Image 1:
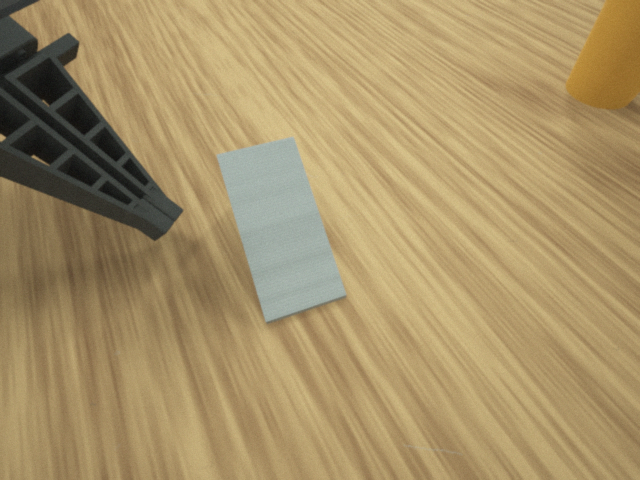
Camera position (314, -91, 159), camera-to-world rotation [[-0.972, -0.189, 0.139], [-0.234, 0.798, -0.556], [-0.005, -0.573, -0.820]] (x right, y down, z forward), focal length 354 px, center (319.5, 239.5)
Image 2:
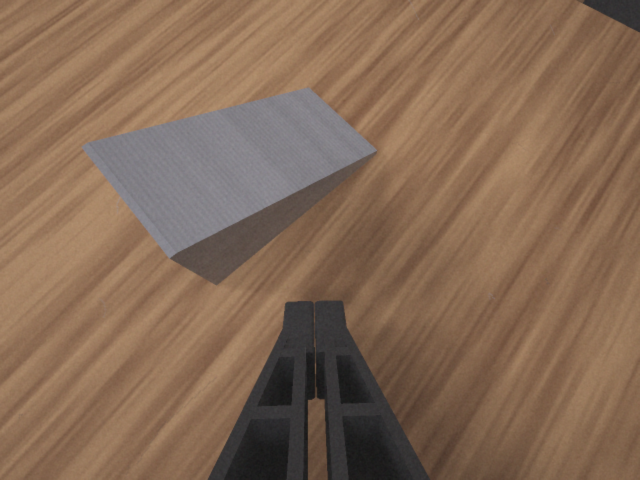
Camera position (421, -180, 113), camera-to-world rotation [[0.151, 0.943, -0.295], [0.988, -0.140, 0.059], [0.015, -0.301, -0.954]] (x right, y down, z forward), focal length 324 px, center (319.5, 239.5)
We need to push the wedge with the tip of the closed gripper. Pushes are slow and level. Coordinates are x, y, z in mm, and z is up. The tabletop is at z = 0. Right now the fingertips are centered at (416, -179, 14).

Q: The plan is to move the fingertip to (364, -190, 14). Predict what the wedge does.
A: It slides, and turns counterclockwise by about 15° (seen from above).
